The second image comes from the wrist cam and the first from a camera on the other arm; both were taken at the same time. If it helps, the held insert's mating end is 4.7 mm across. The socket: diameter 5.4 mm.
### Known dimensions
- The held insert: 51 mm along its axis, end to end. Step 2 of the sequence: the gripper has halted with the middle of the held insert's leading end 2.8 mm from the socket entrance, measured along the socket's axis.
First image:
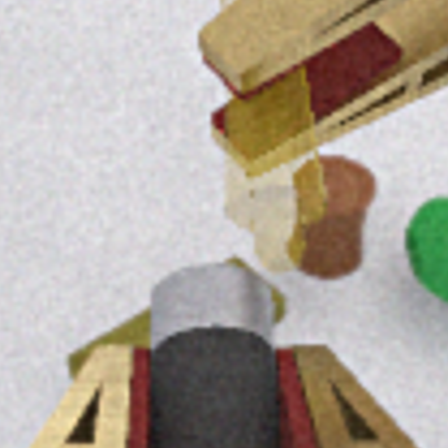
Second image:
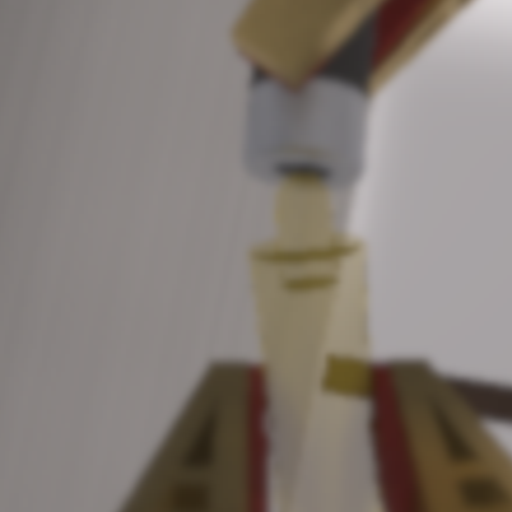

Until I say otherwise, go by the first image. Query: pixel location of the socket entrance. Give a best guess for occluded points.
(211, 295)
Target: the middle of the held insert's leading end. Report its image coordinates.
(281, 265)
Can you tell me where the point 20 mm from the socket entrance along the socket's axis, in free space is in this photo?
(206, 133)
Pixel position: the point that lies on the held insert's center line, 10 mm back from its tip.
(273, 172)
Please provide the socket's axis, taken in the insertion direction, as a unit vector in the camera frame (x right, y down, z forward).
[0.00, 0.69, -0.73]
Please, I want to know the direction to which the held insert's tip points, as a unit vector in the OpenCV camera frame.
[0.03, 0.80, -0.60]
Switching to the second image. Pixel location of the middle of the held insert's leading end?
(300, 180)
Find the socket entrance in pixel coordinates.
(302, 173)
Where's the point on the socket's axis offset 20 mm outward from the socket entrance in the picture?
(281, 394)
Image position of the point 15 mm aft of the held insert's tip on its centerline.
(316, 356)
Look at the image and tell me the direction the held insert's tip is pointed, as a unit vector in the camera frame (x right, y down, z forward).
[-0.08, -0.93, 0.37]
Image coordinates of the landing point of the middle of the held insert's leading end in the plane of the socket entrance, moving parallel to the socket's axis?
(303, 148)
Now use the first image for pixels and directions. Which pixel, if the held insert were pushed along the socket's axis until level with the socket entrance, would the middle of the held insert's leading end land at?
(283, 290)
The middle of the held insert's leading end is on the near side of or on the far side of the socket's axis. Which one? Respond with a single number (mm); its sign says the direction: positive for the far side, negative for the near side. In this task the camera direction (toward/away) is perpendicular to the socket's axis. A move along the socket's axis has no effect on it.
0
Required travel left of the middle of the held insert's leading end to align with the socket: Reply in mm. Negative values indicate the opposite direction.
7
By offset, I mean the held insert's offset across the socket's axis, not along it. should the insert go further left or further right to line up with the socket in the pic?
further left
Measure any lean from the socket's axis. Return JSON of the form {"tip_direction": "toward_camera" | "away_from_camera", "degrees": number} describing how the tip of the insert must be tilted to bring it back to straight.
{"tip_direction": "toward_camera", "degrees": 9.9}
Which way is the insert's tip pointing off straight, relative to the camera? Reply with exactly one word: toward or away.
away
